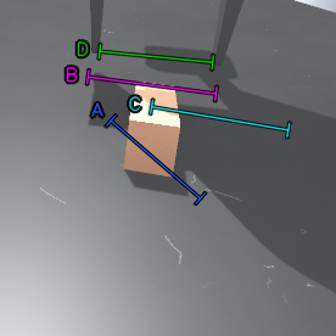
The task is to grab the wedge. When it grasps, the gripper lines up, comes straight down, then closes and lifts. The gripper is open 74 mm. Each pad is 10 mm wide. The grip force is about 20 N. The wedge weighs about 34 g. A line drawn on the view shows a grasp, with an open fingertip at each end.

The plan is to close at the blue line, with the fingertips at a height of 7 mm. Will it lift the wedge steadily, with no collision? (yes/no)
no
